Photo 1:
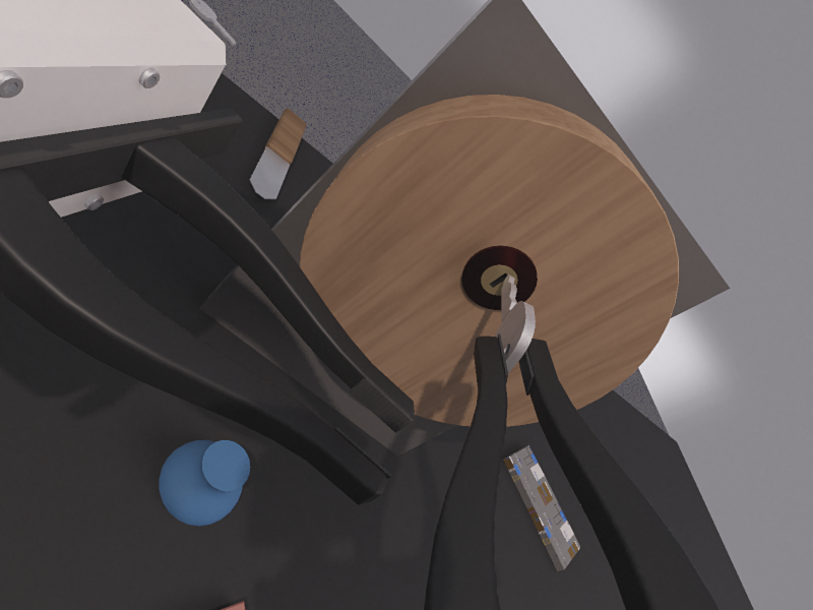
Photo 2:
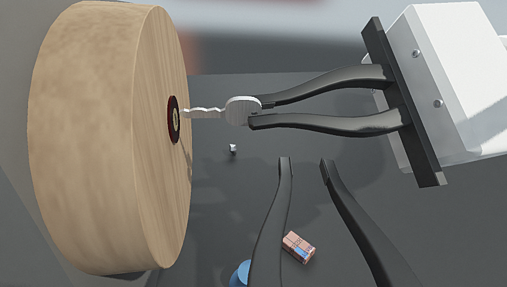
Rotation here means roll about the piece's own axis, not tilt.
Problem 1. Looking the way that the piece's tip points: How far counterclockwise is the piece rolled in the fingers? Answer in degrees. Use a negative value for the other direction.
-21.1
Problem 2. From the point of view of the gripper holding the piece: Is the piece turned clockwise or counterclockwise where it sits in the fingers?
Clockwise
